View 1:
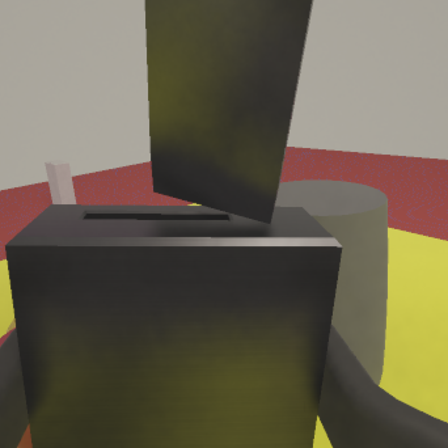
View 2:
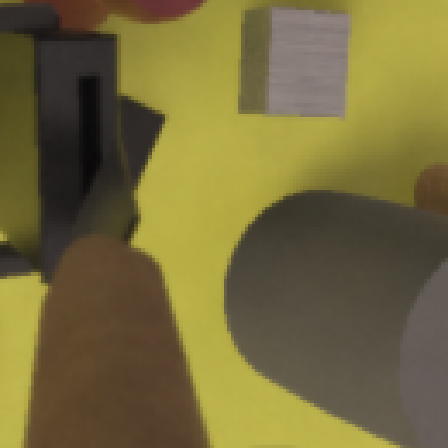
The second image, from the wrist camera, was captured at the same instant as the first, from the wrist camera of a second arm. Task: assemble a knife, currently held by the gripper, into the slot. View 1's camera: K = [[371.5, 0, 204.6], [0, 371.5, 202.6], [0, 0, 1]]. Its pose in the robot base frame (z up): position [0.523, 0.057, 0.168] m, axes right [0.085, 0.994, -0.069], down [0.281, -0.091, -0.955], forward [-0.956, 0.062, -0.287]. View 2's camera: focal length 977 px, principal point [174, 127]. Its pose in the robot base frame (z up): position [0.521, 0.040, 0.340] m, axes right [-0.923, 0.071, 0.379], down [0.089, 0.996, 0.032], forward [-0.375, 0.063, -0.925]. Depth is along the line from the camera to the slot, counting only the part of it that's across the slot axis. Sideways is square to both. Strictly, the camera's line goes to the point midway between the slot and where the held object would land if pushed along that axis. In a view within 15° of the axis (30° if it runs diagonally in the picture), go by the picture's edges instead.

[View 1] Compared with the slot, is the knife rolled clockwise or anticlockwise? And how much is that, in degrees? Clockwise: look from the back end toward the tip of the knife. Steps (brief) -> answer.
Across its tip, its midline runs from [154, 191] to [270, 223]
Matched to the slot, that would run from [146, 205] to [271, 207]
So it's rolled about 26° clockwise
So: Clockwise, 26 degrees
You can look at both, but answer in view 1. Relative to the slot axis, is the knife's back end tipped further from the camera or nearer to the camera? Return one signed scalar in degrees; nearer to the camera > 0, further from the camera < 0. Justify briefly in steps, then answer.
If it were straight, the knife would be seen about 73° from end-on
It's seen about 56° from end-on
Its back end leans 73 - 56 = 17° nearer to the camera, so its tip points further from the camera
So: 17
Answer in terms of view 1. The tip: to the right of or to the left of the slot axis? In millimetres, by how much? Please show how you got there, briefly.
Tip at [209, 206], slot at [157, 215]
Gap along the axis ≈ 1.6 mm
Pushed straight in, it lands at [209, 215]
Its miss has a component of 51.5 px to the right
Scale that way ≈ 5.76 px/mm
Offset = 51.5 / 5.76 = 8.9 mm
So: Right, 8.9 mm
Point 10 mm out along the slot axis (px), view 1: [157, 157]
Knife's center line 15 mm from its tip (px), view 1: [215, 124]
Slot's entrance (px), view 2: [90, 137]
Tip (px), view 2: [95, 181]
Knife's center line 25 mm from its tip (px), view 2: [96, 209]
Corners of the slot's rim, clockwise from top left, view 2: [79, 77], [98, 76], [101, 196], [83, 198]
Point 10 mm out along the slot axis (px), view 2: [106, 144]
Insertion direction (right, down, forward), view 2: [-0.37, -0.13, 0.92]
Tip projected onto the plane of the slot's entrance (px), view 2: [92, 180]
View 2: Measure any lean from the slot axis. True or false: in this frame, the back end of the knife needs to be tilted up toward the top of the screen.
True
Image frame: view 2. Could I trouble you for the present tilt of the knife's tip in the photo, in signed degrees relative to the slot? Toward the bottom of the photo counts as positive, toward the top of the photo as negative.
-9°
